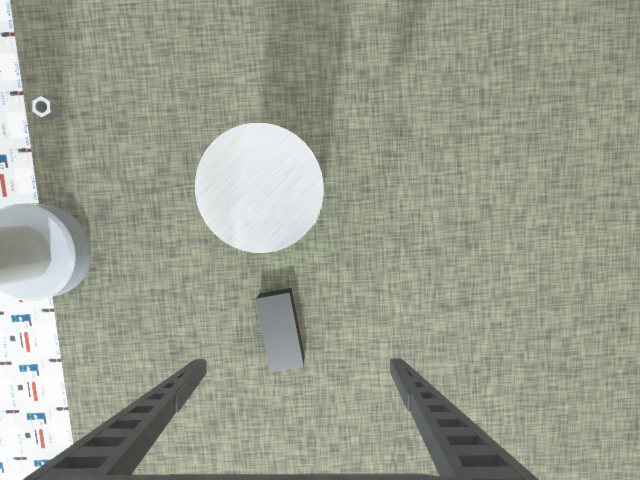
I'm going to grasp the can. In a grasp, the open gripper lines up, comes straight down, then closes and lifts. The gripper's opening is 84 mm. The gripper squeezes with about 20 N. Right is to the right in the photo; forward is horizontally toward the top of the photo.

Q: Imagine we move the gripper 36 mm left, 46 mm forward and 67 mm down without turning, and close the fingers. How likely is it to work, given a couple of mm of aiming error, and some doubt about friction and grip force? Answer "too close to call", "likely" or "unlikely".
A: unlikely

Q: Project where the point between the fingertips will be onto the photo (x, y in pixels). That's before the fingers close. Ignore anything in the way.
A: [253, 249]
